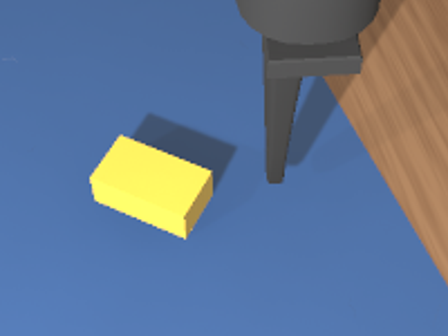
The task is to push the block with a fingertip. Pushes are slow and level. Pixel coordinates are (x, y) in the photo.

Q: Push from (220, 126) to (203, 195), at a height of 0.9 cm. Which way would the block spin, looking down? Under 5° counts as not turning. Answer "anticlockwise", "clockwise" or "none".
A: clockwise
